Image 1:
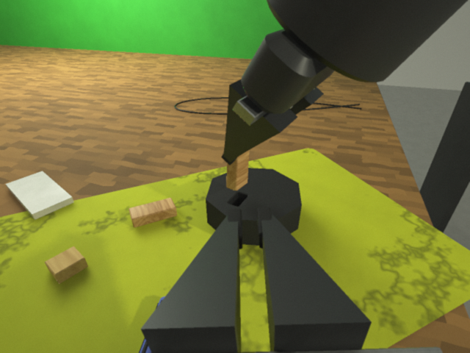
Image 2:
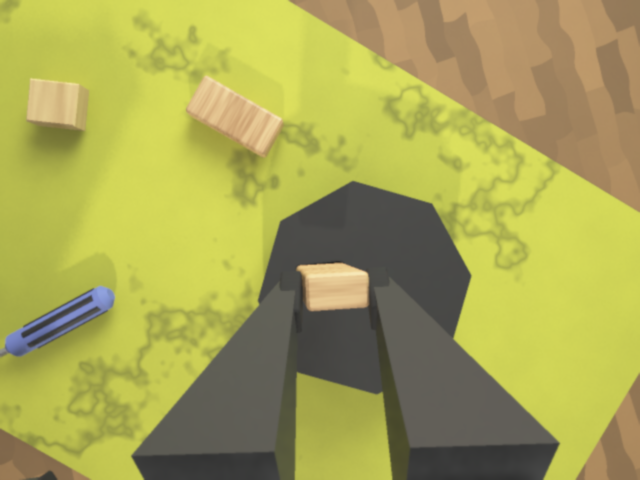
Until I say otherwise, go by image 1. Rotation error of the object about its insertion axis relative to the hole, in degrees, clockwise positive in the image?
+4
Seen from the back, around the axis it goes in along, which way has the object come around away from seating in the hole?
Clockwise
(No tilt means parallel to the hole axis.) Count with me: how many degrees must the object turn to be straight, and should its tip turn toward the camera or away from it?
5 degrees, away from the camera.
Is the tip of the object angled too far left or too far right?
Too far left
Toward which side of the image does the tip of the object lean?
Left
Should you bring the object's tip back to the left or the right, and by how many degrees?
The right, 2°
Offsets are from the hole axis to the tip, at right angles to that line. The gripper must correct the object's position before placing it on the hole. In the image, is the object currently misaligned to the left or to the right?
To the left
